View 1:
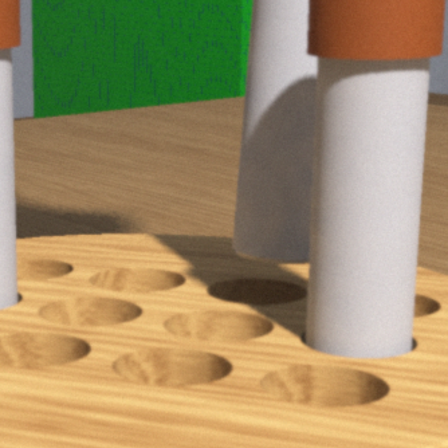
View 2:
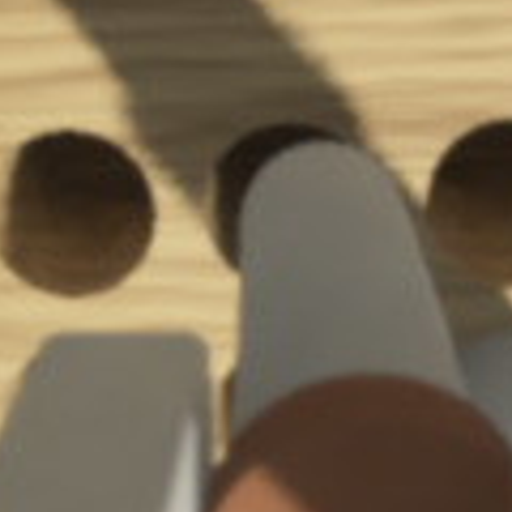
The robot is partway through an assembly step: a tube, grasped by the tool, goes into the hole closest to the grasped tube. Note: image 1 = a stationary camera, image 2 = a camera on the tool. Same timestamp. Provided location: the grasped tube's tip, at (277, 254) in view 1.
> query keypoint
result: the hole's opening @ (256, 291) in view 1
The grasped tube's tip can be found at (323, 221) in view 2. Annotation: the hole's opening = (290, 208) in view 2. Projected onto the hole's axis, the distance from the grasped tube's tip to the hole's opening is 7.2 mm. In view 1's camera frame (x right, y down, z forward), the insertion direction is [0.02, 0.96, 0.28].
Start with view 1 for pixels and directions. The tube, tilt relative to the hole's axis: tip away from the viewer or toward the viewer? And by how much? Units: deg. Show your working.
If it were straight, the tube would be seen about 76° from end-on
It's seen about 78° from end-on
Its tail end leans 78 - 76 = 2° away from the viewer, so its tip points toward the viewer
Answer: 2° toward
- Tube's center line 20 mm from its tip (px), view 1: (287, 146)
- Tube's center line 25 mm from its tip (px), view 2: (331, 277)
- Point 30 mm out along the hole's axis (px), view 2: (279, 286)
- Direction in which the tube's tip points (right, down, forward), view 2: [-0.10, -0.22, 0.97]
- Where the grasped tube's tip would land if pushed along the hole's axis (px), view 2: (324, 204)
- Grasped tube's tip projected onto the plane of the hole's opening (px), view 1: (276, 292)

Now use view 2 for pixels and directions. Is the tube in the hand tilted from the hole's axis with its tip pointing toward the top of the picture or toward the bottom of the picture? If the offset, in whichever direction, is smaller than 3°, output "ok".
ok

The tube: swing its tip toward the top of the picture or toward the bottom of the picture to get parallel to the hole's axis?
Up

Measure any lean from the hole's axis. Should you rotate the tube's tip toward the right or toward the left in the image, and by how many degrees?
Toward the right, 3°

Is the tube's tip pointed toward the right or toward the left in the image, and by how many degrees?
Toward the left, 3°
